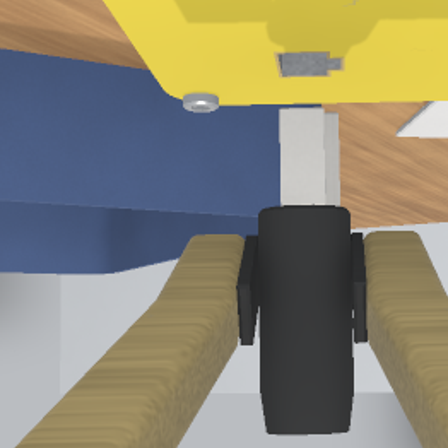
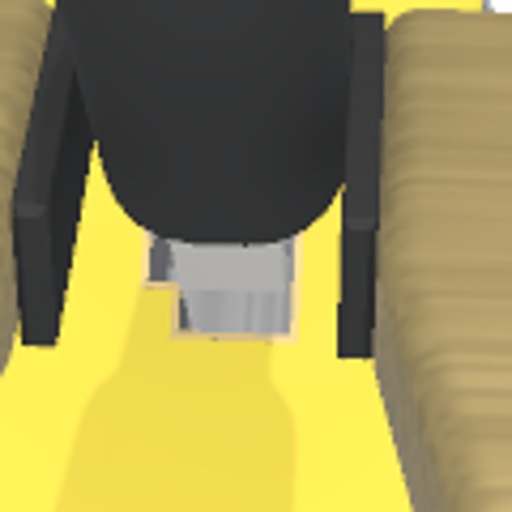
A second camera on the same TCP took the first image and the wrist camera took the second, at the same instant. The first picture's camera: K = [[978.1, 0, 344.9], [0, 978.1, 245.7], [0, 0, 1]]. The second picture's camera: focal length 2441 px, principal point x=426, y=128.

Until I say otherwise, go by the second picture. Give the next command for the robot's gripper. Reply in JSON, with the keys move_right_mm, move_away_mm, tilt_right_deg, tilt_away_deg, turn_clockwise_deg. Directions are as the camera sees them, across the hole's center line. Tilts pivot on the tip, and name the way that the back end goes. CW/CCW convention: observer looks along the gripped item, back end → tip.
{"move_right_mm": -0.2, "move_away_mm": 0.1, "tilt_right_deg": 0, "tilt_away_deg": 0, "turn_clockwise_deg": 0}
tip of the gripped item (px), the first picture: x=303, y=116
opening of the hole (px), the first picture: x=303, y=64
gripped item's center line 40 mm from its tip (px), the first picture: x=307, y=375
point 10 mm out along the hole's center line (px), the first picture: x=304, y=127
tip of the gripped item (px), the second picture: x=238, y=204
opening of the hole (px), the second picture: x=239, y=243
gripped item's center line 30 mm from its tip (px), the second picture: x=215, y=17
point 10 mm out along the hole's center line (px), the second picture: x=233, y=194
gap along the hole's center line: 8.2 mm
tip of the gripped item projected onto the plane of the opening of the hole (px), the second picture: x=242, y=244
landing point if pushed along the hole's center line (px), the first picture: x=302, y=64

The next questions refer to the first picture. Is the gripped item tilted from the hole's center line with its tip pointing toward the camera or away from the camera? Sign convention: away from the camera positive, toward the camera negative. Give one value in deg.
0
